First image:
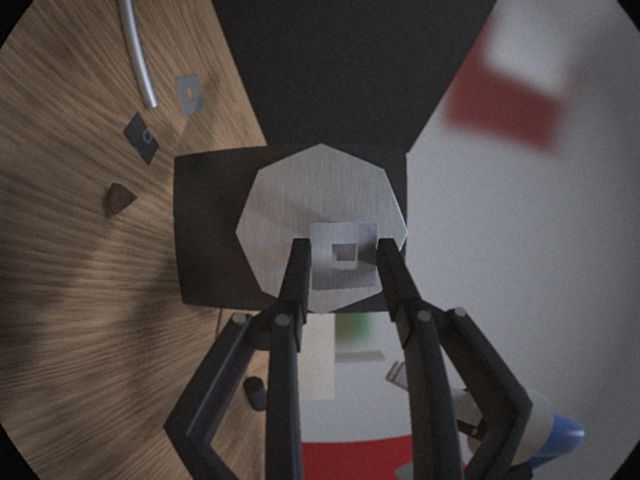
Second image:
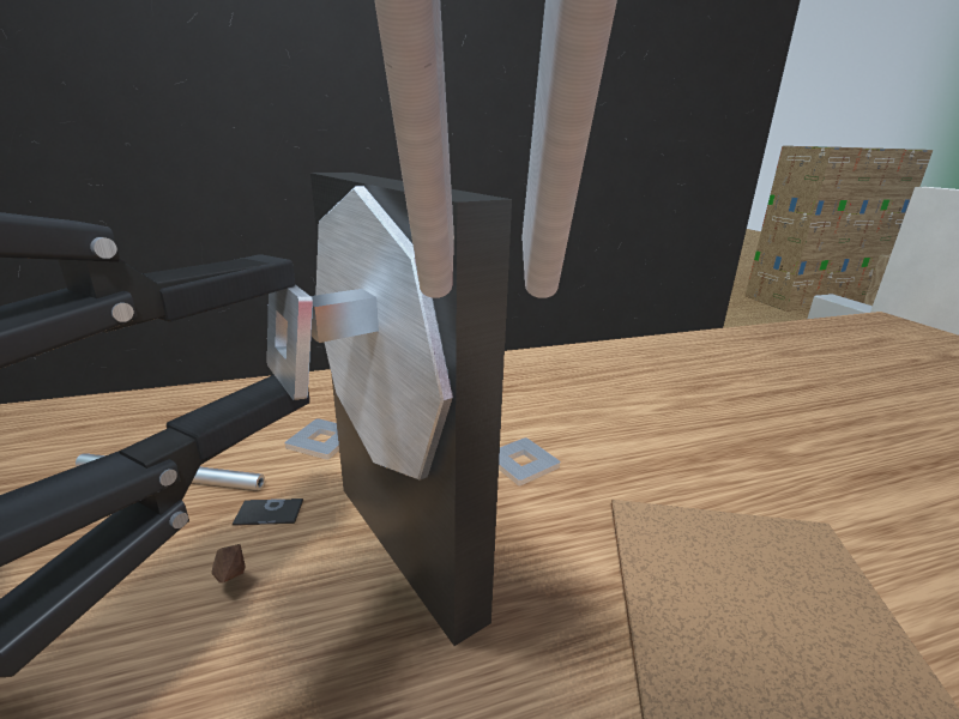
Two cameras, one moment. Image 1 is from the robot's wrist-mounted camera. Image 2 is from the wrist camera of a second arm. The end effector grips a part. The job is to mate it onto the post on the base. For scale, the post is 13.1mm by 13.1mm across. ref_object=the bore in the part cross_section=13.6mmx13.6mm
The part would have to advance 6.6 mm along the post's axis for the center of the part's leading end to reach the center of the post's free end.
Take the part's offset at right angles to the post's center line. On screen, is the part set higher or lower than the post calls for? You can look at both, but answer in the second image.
lower

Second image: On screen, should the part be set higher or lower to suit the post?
higher

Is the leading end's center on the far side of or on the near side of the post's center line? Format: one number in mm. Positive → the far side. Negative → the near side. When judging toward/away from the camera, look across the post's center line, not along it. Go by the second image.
-1

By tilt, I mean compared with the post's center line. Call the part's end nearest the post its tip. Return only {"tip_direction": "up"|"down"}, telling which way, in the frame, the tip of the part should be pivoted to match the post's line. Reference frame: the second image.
{"tip_direction": "up"}

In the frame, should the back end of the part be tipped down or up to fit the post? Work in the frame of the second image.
down

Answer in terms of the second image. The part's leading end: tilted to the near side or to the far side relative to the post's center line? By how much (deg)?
far side, 3°

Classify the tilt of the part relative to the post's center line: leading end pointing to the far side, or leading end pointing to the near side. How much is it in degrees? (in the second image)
far side, 3°
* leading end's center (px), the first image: (342, 255)
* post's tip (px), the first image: (348, 249)
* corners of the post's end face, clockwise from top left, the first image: (336, 237), (360, 237), (359, 260), (336, 261)
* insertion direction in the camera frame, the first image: [0.00, -0.12, 0.99]
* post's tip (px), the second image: (310, 319)
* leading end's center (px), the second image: (294, 334)
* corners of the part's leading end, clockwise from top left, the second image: (281, 273), (313, 297), (307, 400), (278, 363)
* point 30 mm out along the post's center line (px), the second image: (217, 336)
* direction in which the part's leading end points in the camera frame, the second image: [0.80, -0.06, 0.59]
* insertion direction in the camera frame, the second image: [0.81, -0.22, 0.54]
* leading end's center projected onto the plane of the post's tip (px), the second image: (313, 330)
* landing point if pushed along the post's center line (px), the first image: (342, 252)
